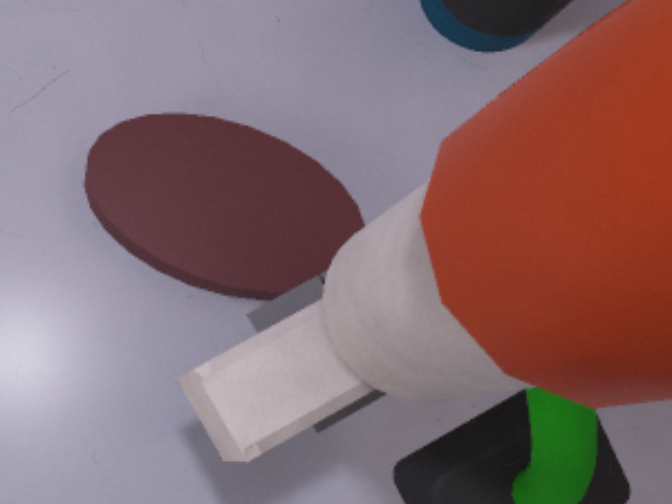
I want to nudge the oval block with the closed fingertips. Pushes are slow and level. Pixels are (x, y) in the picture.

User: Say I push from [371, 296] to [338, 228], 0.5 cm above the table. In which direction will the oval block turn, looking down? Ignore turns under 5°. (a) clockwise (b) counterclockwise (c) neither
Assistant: b
